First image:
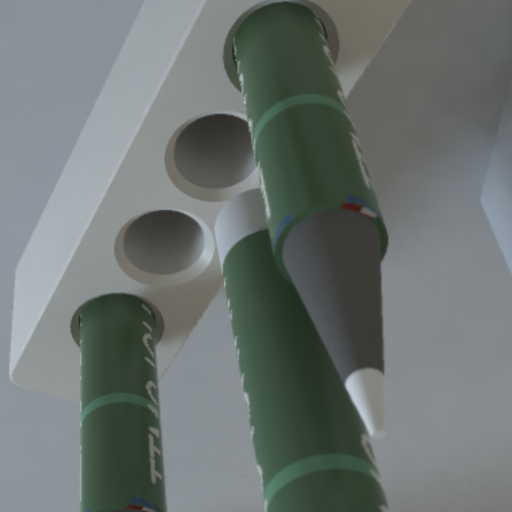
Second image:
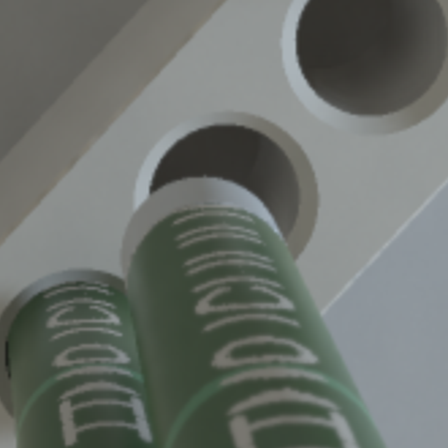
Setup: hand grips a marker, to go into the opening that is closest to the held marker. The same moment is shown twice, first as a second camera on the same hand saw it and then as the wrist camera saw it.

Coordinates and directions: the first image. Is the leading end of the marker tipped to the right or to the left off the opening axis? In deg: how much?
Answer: Left, 2°

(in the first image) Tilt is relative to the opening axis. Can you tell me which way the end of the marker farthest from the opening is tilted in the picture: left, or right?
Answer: Right

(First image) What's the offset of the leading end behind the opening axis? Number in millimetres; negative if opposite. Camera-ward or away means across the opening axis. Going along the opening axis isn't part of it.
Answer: -0.5
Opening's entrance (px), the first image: (218, 157)
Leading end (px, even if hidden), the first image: (259, 222)
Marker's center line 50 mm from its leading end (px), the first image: (308, 434)
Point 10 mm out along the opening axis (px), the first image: (223, 189)
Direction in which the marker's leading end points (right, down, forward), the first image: [-0.09, -0.72, 0.69]
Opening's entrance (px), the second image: (226, 202)
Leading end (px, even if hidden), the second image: (200, 253)
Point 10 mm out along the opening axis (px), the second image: (238, 224)
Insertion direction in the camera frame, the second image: [-0.01, -0.14, 0.99]
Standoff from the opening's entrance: 22.3 mm
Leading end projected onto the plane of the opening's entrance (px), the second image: (177, 202)
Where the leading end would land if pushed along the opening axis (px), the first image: (246, 150)

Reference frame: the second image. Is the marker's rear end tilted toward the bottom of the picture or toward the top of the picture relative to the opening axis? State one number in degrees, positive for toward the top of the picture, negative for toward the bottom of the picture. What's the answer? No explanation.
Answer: 0
